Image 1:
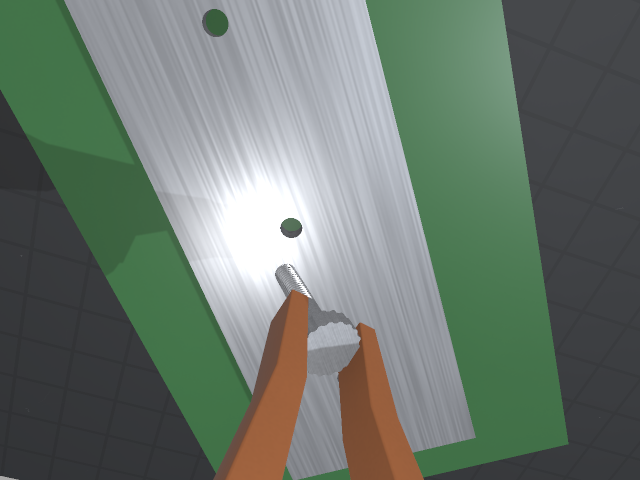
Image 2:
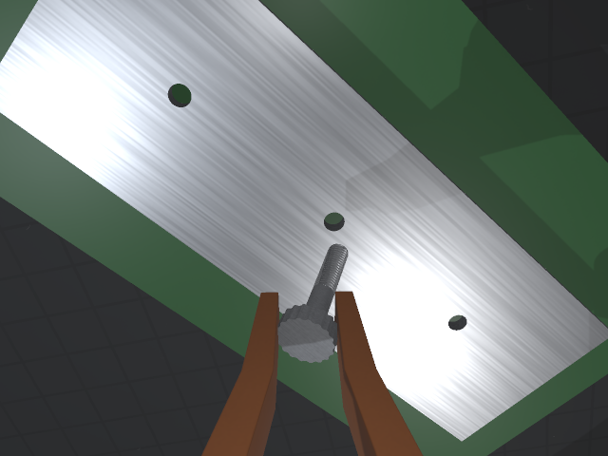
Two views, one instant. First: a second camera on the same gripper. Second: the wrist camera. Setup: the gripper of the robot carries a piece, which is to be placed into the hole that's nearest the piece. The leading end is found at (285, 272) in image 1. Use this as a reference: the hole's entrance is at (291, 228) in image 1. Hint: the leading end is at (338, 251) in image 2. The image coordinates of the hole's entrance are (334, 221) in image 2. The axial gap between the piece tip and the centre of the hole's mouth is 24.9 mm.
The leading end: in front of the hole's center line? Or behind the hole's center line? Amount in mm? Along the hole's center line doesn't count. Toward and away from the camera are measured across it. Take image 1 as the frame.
2.3 mm behind
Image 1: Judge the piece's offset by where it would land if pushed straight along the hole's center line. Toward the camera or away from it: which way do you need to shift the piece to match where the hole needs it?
Toward
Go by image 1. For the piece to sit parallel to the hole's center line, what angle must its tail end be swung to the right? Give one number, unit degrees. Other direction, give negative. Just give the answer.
-18.8
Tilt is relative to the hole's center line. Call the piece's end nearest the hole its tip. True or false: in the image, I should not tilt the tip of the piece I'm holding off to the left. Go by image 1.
True
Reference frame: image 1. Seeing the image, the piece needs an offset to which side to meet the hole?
The right
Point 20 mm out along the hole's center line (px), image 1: (288, 257)
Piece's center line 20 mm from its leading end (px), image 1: (308, 312)
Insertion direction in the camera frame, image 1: [-0.01, -0.43, 0.90]
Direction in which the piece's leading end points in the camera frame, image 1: [-0.33, -0.42, 0.84]
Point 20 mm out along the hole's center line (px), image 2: (338, 250)
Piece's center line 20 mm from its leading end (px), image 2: (321, 297)
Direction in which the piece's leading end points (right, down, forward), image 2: [0.28, -0.55, 0.79]
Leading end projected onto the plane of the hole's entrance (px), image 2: (333, 215)
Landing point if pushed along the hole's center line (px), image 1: (288, 234)
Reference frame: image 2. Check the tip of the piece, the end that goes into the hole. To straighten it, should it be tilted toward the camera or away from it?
Away from it
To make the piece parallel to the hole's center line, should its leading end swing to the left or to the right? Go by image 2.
Left
